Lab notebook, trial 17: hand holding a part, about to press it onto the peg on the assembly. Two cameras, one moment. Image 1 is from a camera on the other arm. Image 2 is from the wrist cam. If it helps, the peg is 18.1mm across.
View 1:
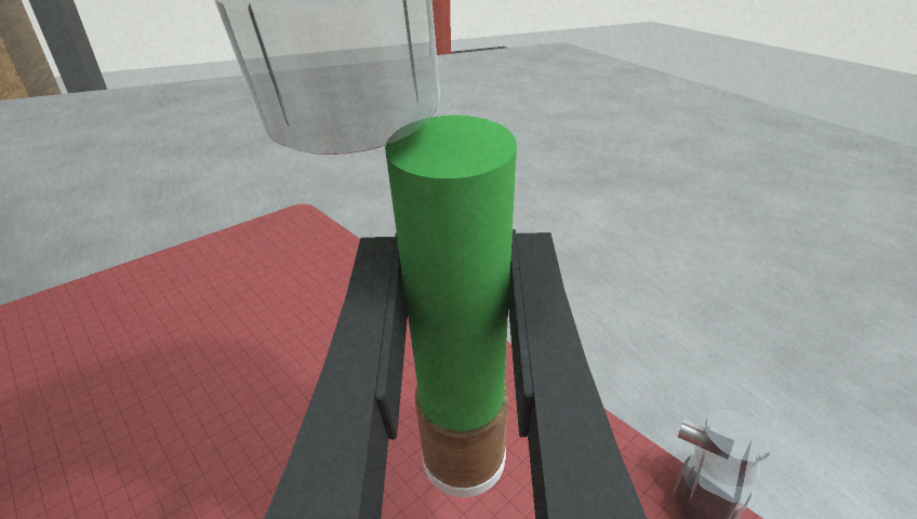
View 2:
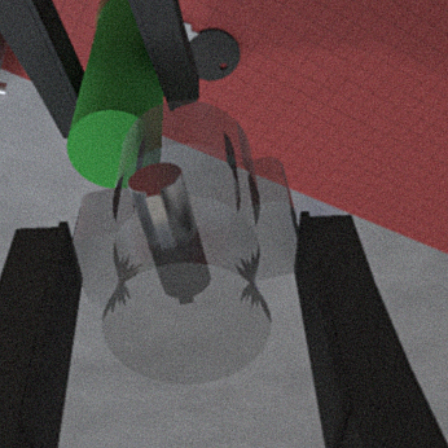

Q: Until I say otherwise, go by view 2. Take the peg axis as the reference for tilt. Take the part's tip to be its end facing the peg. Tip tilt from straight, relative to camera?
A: 5° away from the camera.
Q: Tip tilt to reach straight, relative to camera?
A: 5° toward the camera.
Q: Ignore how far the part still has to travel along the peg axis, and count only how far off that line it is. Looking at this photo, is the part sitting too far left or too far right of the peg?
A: It's sitting too far right.
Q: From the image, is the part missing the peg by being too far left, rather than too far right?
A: No
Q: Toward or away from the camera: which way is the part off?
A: Toward the camera
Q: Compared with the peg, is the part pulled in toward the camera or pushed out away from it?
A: Pulled in
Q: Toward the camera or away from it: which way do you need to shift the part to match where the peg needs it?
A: Away
